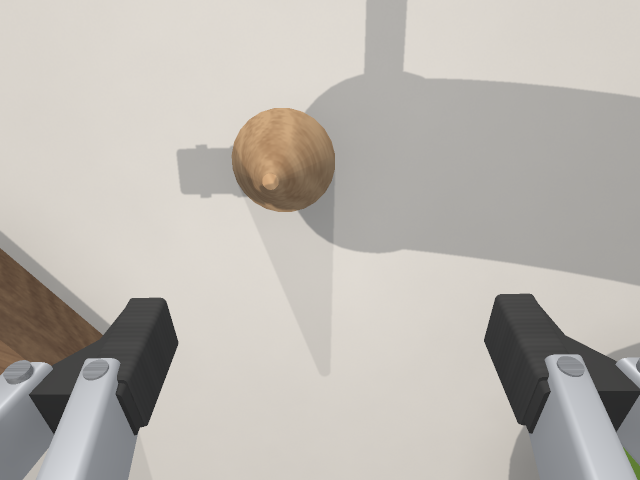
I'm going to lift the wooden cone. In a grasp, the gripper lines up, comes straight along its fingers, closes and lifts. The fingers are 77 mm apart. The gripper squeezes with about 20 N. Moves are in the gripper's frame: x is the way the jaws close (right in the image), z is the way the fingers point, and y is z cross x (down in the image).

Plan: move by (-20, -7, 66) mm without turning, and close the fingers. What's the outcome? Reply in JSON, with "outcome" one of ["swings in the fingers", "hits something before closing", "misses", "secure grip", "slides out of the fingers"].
{"outcome": "secure grip"}

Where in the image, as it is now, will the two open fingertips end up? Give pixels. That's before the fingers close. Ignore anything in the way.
(167, 179) and (377, 175)

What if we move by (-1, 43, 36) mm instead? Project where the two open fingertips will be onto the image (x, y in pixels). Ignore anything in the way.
(222, 337) and (430, 335)

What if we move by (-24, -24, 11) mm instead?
(66, 217) and (390, 212)
